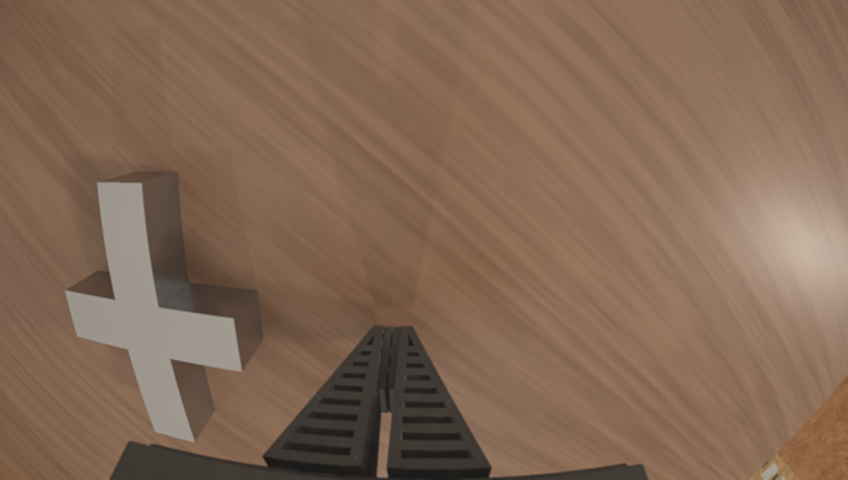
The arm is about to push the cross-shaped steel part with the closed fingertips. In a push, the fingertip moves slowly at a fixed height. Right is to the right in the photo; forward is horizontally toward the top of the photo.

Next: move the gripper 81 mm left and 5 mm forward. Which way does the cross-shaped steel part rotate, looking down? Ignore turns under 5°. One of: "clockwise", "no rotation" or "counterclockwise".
no rotation
